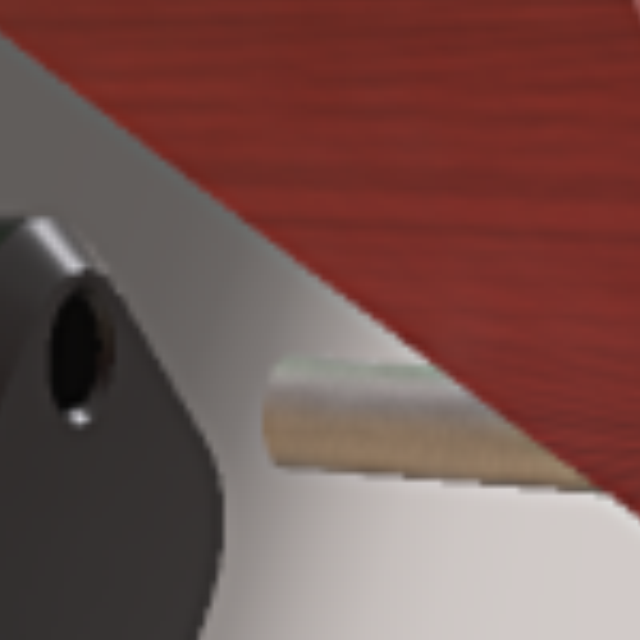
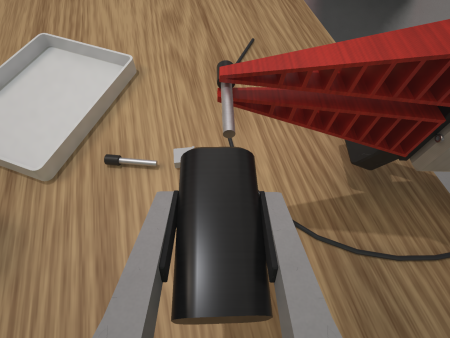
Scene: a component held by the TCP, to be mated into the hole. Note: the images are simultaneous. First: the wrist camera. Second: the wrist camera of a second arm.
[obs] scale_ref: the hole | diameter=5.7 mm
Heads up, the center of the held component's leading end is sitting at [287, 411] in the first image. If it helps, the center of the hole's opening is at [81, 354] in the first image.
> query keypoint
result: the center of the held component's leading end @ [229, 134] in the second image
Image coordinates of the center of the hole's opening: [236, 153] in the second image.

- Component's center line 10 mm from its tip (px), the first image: [476, 425]
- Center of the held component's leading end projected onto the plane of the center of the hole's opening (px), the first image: [95, 398]
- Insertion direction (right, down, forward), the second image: [0.03, 0.84, -0.54]
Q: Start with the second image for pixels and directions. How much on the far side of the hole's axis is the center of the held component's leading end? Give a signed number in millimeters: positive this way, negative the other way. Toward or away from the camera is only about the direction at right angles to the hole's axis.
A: +1
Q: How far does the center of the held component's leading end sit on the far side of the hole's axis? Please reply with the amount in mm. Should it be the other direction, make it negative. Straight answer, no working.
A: +1
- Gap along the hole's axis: 11 mm
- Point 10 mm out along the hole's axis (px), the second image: [235, 134]
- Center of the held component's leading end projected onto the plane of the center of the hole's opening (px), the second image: [230, 154]
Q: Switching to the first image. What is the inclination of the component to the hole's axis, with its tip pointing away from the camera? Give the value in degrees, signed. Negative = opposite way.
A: 0
